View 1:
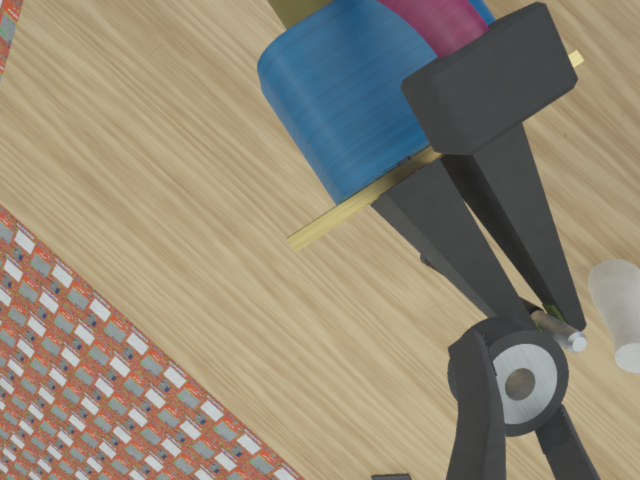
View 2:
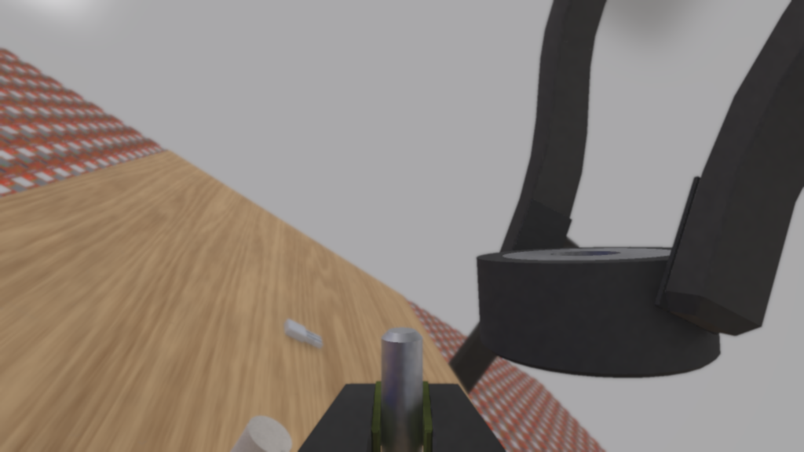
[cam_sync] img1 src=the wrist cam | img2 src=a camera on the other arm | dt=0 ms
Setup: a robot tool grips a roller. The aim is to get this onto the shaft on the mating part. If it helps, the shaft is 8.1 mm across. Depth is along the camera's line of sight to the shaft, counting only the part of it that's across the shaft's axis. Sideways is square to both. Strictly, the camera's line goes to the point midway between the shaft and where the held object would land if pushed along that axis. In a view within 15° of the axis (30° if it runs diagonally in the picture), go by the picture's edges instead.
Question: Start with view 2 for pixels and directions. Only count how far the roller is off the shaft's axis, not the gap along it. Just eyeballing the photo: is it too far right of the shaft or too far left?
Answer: It's too far right.
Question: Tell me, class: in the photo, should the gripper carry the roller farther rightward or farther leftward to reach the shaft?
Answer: It should carry it farther leftward.
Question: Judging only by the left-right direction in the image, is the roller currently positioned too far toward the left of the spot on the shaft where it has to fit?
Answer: No
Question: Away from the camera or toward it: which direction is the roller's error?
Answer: Toward the camera.
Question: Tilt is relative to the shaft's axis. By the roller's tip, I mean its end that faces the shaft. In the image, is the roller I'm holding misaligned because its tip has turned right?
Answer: Yes
